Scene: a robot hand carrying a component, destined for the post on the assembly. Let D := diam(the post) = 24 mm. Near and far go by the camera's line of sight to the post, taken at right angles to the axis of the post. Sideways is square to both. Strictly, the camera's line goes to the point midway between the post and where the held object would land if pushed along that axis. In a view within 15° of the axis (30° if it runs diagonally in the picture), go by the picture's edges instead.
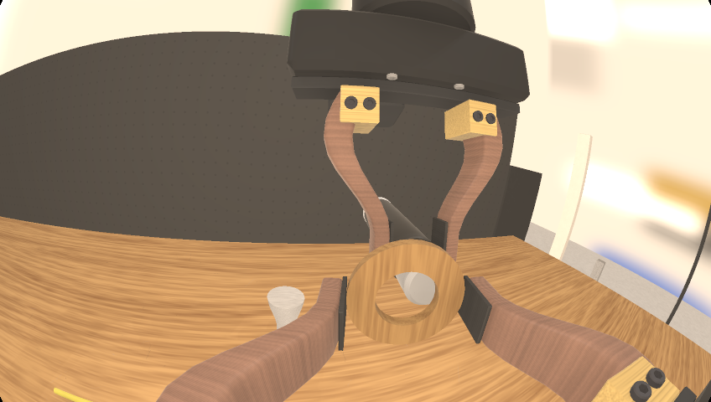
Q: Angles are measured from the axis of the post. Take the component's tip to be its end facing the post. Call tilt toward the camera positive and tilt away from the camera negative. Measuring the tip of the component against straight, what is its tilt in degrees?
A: -5°
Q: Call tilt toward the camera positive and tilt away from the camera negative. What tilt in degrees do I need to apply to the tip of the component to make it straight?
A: +5°
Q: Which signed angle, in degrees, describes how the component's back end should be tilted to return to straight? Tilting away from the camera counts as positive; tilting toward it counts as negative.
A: +5°
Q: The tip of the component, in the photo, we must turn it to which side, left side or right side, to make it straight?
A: left
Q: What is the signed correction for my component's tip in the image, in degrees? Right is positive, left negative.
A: -5°
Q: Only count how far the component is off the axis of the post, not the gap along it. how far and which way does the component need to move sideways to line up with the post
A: 10.9 mm right
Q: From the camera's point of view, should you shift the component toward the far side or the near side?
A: The far side
